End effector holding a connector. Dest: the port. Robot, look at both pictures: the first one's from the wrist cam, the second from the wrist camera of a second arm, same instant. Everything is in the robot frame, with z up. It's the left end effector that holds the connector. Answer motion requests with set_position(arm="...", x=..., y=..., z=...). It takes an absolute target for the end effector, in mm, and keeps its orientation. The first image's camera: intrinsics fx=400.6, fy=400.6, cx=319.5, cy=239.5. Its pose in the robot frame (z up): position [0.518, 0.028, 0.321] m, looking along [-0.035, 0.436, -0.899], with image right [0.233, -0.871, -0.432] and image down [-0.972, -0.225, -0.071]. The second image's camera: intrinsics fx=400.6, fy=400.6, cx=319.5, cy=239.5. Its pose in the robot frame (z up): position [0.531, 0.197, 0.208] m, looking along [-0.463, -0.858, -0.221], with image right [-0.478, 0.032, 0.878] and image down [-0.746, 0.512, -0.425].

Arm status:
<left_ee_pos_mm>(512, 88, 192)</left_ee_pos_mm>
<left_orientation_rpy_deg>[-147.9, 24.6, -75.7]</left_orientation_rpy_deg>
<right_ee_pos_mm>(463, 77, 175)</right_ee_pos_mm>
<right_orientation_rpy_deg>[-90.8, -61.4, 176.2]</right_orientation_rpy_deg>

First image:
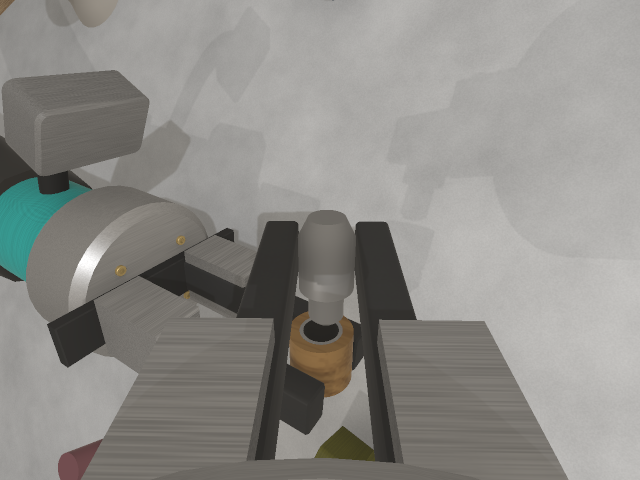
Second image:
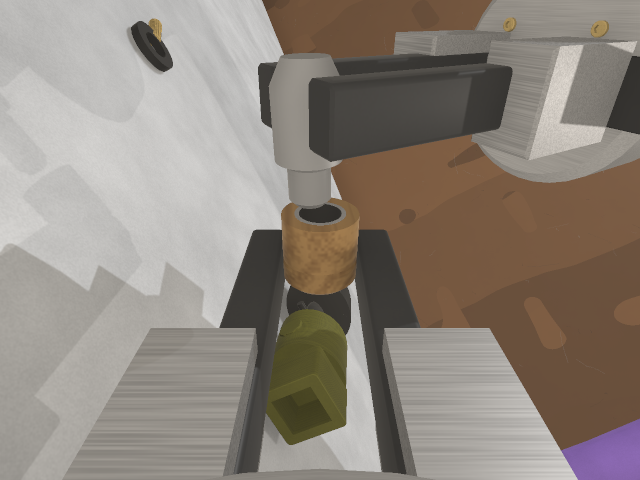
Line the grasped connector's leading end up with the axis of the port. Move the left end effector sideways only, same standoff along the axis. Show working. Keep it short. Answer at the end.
Now at (512, 88, 192)
Move by (-1, 0, 3)
x: 512 - 1 = 511
y: 88 + 0 = 88
z: 192 + 3 = 195
=> set_position(arm="left", x=511, y=88, z=195)

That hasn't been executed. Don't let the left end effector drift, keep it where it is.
set_position(arm="left", x=512, y=88, z=192)
